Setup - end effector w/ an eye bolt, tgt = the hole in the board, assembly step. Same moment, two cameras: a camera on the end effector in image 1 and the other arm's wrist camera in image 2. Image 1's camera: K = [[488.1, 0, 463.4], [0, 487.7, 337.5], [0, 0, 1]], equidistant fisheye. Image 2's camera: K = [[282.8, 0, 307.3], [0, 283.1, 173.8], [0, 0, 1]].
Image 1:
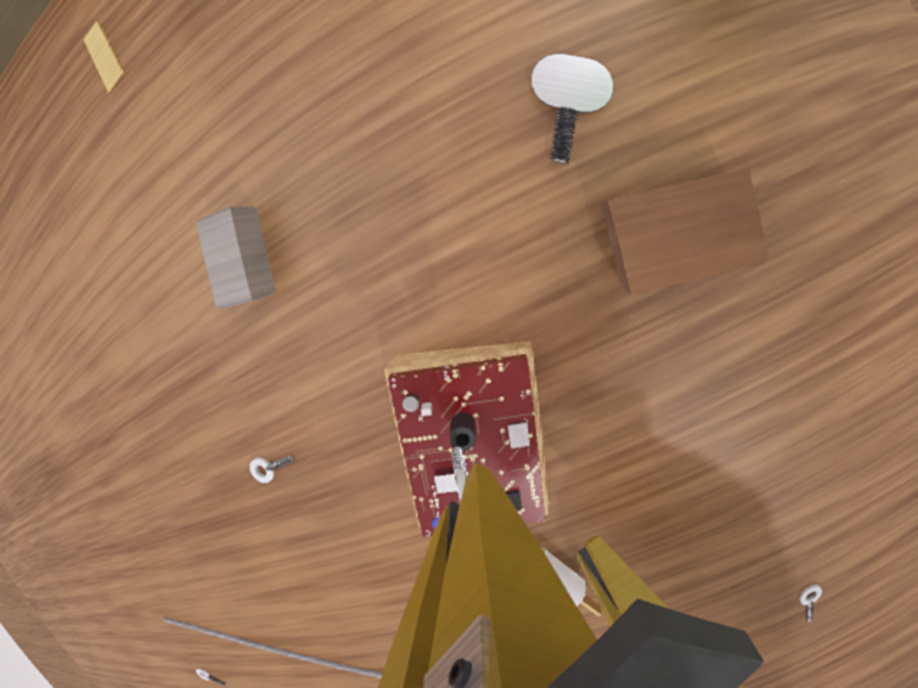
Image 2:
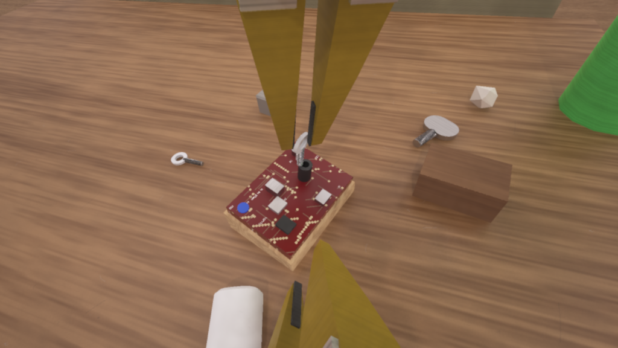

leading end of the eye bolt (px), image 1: (457, 451)
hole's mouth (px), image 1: (462, 439)
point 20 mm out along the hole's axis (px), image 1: (462, 466)
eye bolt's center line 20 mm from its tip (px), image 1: (461, 483)
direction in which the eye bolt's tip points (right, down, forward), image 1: [-0.08, -0.30, 0.95]
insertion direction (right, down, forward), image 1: [0.00, -0.23, 0.97]
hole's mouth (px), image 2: (305, 164)
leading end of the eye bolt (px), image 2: (299, 163)
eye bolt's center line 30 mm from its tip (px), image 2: (302, 136)
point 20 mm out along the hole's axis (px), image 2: (307, 144)
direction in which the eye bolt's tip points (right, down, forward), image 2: [-0.07, 0.47, 0.88]
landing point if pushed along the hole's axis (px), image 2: (299, 165)
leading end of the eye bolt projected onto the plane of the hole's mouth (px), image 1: (457, 448)

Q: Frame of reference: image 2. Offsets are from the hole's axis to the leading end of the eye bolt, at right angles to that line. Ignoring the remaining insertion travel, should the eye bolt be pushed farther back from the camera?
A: Yes.

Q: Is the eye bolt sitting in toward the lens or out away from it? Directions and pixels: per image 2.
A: in

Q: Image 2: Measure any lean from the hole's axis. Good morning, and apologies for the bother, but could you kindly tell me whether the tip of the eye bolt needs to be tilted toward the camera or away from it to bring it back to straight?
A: Toward

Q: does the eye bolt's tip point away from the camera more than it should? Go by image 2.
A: yes

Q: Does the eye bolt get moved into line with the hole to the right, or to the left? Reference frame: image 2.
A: right

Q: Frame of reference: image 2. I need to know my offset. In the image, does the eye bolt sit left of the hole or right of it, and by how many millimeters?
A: Left of it, 3.7 mm

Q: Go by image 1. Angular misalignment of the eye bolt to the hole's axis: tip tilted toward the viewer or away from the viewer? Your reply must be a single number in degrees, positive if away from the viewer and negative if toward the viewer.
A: -5

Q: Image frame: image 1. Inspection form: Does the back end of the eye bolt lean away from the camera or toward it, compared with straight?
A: The back end leans 5° away from the camera.
